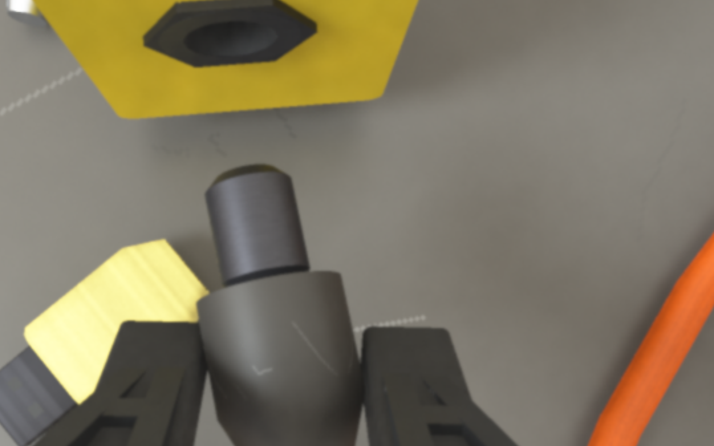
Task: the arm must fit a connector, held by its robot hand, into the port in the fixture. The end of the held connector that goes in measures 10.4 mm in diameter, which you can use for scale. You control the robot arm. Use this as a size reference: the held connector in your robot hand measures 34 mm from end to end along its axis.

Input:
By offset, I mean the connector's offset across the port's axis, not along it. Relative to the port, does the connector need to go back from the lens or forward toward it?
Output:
Forward toward the lens, 2.6 mm.
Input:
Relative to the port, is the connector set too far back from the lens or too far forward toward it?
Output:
Too far back from the lens, 2.6 mm.
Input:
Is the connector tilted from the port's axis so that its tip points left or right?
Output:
Left
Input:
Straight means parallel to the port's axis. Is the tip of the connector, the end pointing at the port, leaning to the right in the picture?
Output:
No
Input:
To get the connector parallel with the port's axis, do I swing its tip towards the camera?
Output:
Yes
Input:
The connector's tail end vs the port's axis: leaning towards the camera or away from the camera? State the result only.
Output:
Towards
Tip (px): [245, 175]
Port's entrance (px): [230, 39]
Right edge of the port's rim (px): [277, 36]
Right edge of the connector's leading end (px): [276, 169]
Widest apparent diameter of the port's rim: 93 px
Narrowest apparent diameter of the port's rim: 35 px
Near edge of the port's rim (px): [229, 21]
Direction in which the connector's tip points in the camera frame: [-0.20, -0.97, 0.16]
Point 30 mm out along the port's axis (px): [250, 297]
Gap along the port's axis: 15.5 mm
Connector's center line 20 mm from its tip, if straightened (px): [259, 344]
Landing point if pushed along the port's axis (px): [235, 47]
